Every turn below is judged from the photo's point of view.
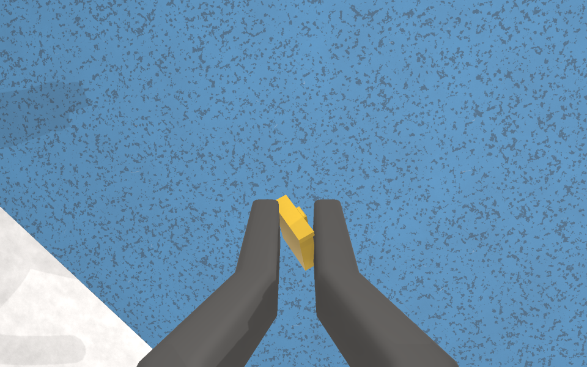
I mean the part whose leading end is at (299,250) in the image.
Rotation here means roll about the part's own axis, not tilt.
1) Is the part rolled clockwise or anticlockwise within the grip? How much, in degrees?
Anticlockwise, 30°
